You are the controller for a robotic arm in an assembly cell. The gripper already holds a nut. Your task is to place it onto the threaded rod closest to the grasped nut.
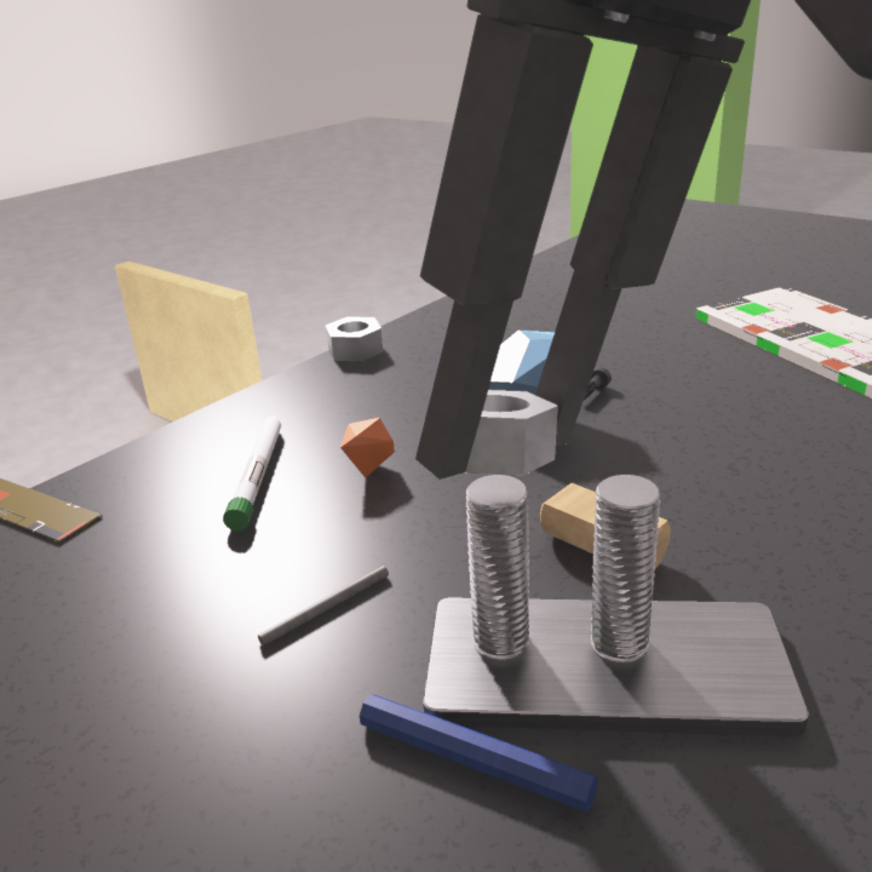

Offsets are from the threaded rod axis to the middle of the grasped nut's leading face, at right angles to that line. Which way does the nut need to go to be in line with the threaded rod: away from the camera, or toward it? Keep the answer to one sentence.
It needs to go away from the camera.
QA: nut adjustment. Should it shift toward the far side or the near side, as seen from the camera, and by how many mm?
Far side, 3.8 mm
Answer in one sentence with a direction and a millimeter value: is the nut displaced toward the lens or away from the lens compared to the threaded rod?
It is displaced 3.8 mm toward the lens.
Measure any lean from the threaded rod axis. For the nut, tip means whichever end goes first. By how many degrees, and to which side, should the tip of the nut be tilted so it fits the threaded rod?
4° to the right
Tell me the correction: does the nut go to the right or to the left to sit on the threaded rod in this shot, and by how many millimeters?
To the right, 0.9 millimeters
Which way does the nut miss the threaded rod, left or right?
left
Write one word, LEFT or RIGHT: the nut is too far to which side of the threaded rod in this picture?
LEFT
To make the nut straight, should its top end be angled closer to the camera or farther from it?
It should be angled closer to the camera.
